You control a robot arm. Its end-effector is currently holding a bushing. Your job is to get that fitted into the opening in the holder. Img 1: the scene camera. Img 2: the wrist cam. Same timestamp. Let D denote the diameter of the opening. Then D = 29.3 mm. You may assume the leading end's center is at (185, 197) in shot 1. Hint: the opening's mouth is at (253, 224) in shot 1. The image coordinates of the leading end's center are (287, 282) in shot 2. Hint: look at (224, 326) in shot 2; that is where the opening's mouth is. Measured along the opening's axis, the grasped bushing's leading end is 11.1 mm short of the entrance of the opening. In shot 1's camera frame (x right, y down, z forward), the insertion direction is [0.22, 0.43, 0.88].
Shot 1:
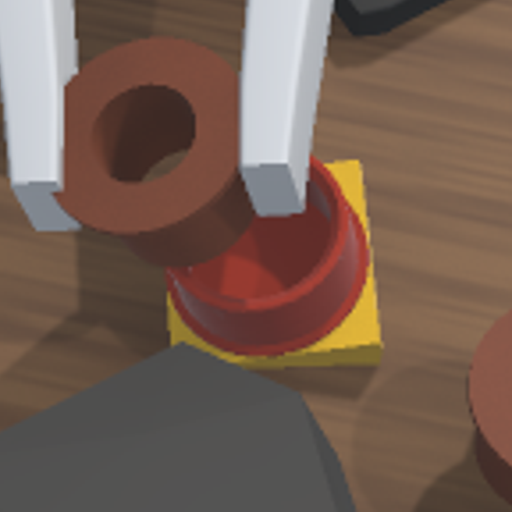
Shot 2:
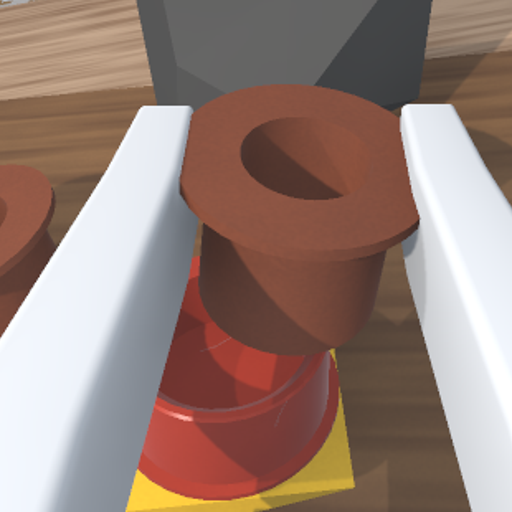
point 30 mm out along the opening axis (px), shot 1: (227, 149)
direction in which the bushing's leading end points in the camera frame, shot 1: [0.33, 0.41, 0.85]
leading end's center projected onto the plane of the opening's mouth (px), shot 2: (288, 329)
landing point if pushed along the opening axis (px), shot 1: (196, 224)
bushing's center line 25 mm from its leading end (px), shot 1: (144, 136)
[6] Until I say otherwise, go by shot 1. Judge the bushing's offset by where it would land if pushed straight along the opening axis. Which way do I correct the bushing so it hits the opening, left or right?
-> right
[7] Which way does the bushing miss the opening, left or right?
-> left
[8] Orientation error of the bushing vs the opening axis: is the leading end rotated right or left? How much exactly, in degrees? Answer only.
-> right, 7°
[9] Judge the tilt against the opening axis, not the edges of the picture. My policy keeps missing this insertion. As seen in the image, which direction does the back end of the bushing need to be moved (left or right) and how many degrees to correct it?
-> Right, 7 degrees
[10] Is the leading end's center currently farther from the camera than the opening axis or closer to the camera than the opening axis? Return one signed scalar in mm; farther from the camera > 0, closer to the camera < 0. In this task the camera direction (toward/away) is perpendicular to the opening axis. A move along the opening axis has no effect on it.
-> 4.4
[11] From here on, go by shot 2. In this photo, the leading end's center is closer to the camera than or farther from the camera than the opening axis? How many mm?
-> closer, 1.8 mm
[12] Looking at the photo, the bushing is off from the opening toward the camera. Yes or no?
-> Yes
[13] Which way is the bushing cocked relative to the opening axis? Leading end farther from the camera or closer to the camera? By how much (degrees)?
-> 0°
